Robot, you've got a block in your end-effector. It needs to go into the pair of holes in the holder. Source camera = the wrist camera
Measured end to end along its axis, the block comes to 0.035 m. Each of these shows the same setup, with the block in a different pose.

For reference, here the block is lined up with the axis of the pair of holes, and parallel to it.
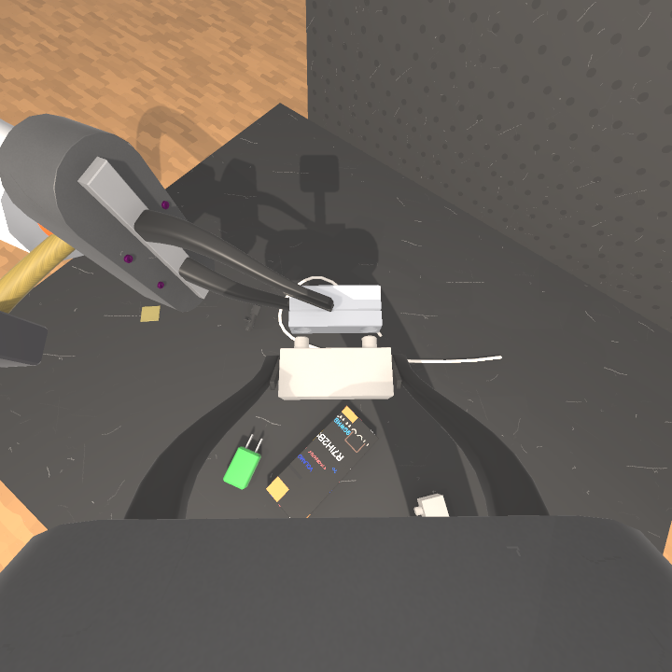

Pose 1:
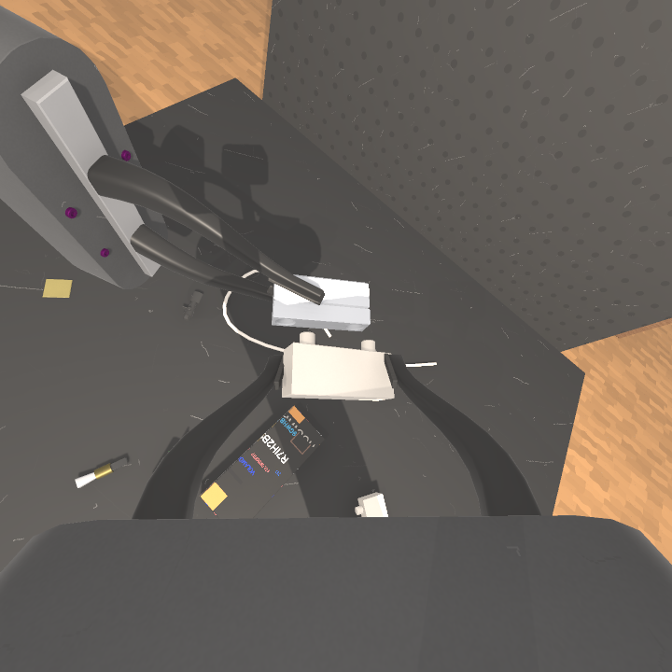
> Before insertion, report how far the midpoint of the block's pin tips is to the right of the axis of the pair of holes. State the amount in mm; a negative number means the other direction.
10.4
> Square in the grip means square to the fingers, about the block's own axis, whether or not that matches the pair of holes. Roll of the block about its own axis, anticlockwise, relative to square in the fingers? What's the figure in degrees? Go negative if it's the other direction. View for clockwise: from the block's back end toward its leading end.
-26
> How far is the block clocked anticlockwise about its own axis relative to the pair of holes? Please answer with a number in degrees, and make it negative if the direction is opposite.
-11
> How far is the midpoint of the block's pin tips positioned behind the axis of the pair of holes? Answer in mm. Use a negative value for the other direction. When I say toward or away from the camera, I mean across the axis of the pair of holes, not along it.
10.2
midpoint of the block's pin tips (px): (339, 337)
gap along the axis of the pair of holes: 4.5 mm

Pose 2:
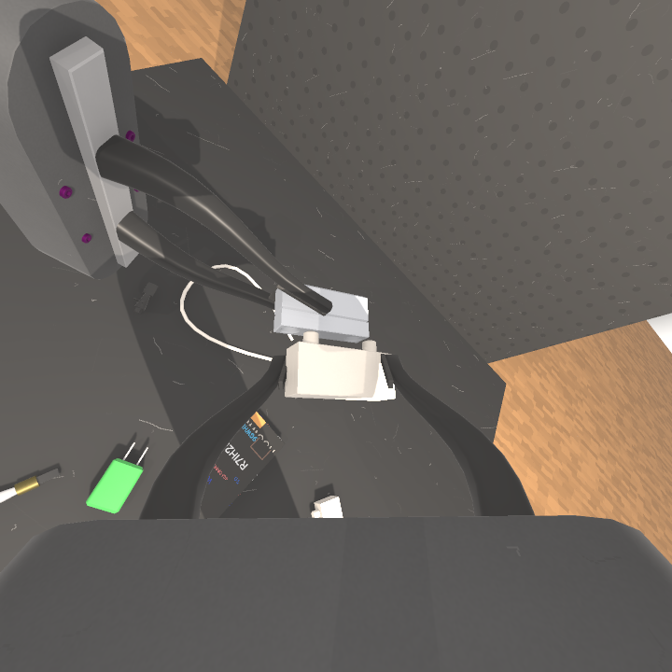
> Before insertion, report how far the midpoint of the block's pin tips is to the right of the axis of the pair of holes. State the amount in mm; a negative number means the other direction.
10.9
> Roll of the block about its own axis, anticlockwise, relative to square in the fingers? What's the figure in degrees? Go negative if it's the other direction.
-30
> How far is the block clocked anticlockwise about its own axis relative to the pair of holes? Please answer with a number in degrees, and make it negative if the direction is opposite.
-3
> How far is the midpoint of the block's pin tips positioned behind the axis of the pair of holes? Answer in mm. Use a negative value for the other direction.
5.2
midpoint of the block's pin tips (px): (341, 337)
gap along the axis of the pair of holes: 0.1 mm

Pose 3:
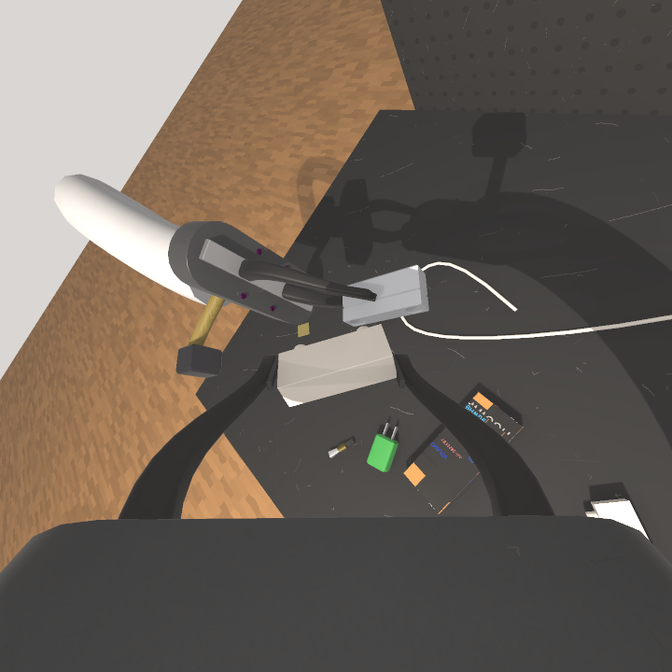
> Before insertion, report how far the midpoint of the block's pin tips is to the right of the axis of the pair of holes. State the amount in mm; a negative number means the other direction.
-33.3
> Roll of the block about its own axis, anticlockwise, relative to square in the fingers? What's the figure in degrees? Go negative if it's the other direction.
15
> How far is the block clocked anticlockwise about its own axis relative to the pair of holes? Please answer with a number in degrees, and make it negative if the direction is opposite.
-20
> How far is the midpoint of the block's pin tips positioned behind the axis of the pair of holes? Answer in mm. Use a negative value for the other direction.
-7.4
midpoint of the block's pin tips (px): (331, 340)
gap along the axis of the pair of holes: 16.8 mm

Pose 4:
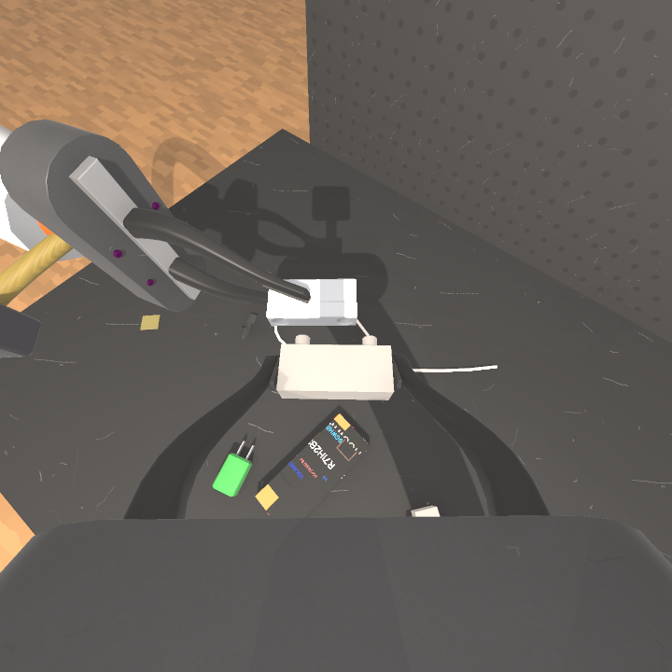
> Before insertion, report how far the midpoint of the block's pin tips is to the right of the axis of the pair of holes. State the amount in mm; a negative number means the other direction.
14.4
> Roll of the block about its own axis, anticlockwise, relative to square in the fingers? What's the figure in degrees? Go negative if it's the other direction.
0
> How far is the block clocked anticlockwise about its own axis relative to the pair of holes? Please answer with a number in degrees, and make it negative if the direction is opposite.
-1
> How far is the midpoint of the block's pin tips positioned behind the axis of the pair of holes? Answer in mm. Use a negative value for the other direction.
-1.5
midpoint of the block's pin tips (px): (336, 337)
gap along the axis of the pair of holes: 10.9 mm

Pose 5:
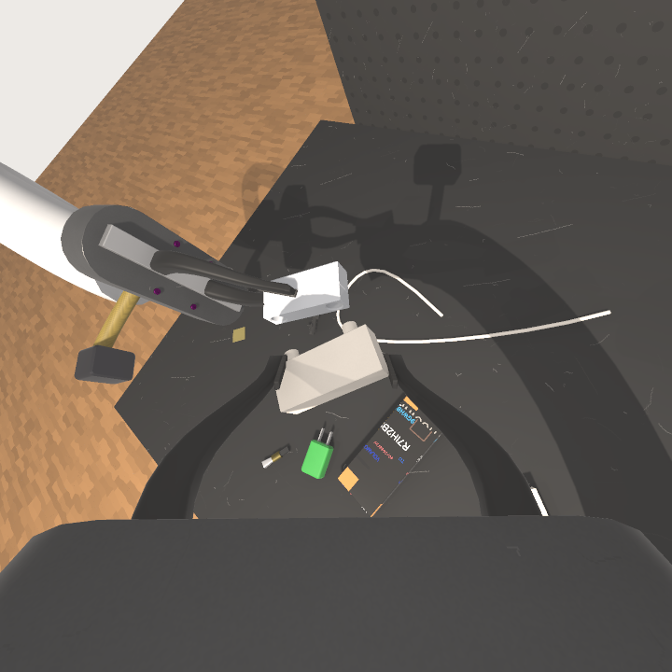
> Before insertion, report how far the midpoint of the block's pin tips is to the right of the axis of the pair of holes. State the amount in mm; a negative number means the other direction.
7.7
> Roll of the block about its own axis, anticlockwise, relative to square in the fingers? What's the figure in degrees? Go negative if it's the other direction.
24
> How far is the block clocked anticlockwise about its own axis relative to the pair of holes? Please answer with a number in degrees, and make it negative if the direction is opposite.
-1
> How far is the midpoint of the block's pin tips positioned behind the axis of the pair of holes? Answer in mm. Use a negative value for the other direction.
-3.9
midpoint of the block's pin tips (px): (318, 338)
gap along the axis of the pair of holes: 18.1 mm

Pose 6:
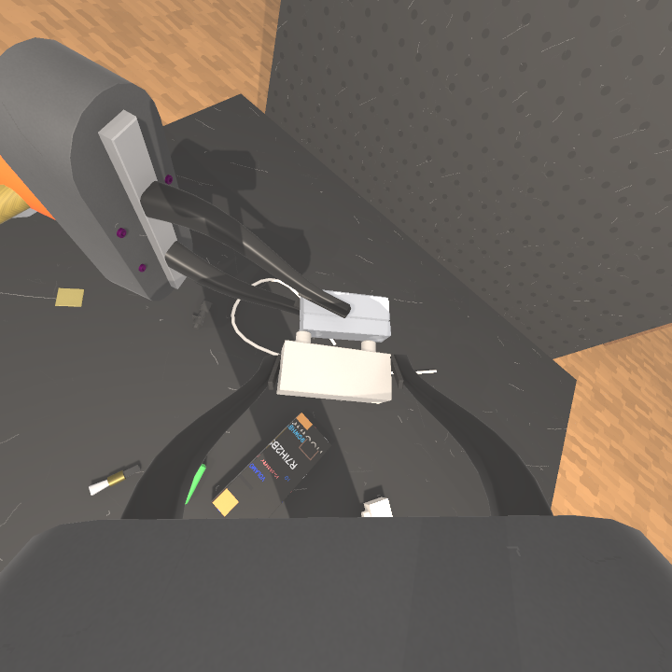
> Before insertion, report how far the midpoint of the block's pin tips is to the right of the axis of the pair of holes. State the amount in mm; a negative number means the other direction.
-5.0
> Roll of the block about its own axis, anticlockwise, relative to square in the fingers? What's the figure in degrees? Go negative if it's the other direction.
-16
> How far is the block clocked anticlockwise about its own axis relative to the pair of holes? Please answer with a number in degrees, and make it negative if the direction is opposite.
1
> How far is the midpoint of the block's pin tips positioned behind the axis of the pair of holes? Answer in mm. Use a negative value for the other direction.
-3.4
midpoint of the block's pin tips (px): (337, 337)
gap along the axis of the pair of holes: 1.8 mm

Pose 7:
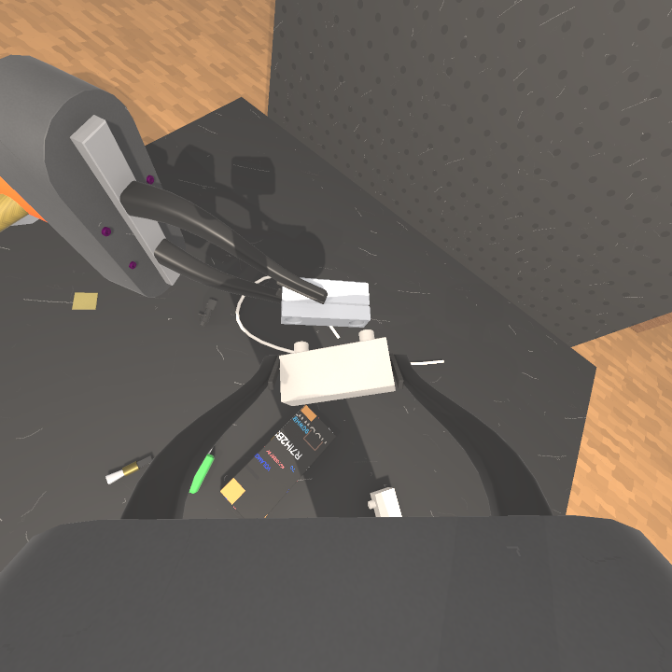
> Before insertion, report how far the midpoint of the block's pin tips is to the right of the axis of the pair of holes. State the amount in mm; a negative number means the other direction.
4.2
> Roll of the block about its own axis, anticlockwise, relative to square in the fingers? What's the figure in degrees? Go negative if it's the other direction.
12
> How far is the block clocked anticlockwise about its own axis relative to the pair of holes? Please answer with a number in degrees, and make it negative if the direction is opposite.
24
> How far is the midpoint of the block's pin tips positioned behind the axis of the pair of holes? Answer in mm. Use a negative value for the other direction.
-4.3
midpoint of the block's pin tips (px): (332, 337)
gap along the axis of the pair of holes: 11.6 mm
